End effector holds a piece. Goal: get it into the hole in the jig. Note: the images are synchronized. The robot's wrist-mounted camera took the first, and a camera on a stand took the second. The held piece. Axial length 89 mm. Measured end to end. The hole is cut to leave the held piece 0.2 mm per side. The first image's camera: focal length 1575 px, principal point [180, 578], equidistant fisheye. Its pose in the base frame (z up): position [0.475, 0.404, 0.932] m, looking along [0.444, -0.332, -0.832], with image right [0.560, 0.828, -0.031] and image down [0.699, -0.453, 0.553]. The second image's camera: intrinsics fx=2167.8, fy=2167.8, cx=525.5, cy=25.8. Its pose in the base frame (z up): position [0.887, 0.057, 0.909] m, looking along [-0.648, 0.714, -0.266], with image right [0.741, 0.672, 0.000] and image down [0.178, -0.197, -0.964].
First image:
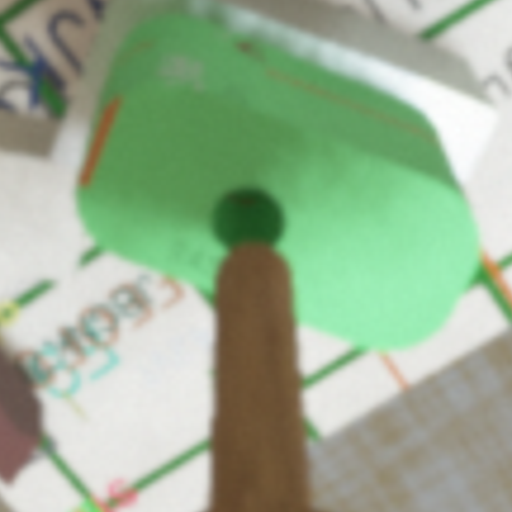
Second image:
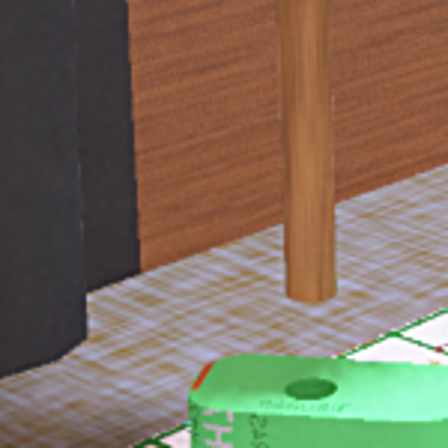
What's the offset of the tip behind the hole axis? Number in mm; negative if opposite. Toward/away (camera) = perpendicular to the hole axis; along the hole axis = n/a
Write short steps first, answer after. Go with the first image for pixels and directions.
The first image: tip at [254, 280], hole at [248, 222]
The second image: tip at [311, 293], hole at [311, 389]
Let g be the gap along the axis, d the offset away from the first image's camera, and s the offset to the right in the first image
s ≈ 0.7 mm
In the first image it looks 8.3 mm out along the axis: 0.35 g + 0.94 d = 8.3
In the second image it looks 21.2 mm out along the axis: 0.91 g - 0.41 d + 0.07 s = 21.2
Solving: g = 23.3 mm, d = 0.2 mm
So: 0.2
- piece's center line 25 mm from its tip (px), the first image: [256, 355]
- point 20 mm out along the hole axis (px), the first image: [249, 270]
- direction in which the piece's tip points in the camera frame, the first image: [0.03, -0.55, 0.83]
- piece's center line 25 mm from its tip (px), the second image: [308, 187]
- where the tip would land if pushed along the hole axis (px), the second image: [314, 389]
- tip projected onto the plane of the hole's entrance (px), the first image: [252, 222]
